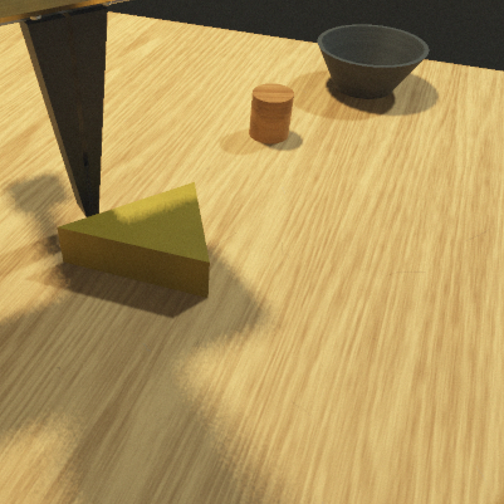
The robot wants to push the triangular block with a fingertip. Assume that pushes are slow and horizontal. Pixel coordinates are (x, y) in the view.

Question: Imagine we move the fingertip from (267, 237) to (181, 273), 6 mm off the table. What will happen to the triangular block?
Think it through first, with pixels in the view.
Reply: In the view, it goes mostly left.
The center of mass is at (154, 239). Projected to the push's height, it's at (154, 248).
The push's line passes below the center of mass.
Pushing left, below the center of mass, turns it clockwise.
Answer: It slides, and turns clockwise by about 25° (seen from above).
